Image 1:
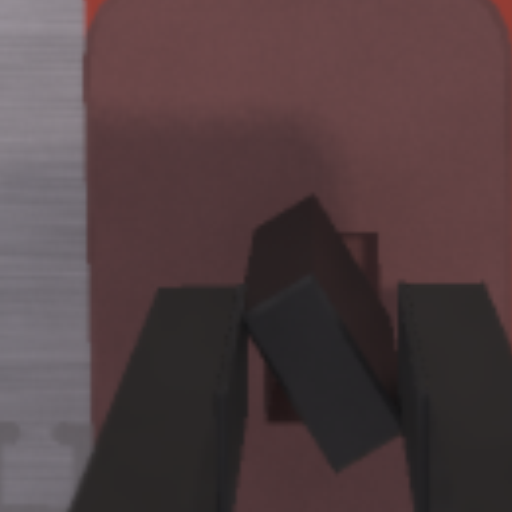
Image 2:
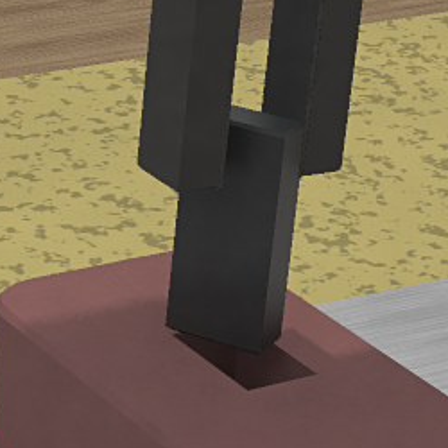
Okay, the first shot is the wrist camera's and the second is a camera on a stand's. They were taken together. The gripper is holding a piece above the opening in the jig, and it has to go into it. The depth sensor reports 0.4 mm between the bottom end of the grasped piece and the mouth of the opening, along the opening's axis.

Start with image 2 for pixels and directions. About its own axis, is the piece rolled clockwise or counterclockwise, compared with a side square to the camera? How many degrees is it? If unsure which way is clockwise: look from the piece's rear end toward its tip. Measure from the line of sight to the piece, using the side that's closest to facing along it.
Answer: 24° clockwise

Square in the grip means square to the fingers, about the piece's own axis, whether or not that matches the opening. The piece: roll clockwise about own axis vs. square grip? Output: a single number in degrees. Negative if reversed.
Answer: -31

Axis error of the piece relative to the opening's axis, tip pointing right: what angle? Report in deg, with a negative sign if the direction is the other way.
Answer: -2

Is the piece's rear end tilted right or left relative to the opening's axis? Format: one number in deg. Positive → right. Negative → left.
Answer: +2

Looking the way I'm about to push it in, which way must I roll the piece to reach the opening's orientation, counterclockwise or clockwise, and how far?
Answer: Clockwise, 31°.

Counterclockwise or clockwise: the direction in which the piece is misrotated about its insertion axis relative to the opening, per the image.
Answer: counterclockwise

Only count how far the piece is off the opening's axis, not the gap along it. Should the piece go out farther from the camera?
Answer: No

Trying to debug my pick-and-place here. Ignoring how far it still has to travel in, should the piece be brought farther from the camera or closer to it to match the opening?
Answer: Closer

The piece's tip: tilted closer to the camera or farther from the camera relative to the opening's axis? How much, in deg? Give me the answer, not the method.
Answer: 1° closer
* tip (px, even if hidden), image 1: (323, 272)
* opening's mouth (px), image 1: (321, 328)
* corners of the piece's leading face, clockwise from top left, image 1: (261, 229), (312, 199), (384, 315), (333, 345)
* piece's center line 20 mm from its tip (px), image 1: (323, 328)
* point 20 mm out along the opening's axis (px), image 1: (312, 391)
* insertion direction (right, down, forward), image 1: [0.02, -0.10, 1.00]
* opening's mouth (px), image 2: (243, 354)
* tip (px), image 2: (222, 335)
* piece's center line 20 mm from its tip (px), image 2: (236, 206)
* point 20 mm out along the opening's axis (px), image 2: (253, 225)
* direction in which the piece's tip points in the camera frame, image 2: [-0.10, 0.91, 0.39]
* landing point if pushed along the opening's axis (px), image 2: (222, 337)
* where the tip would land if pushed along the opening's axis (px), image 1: (323, 271)
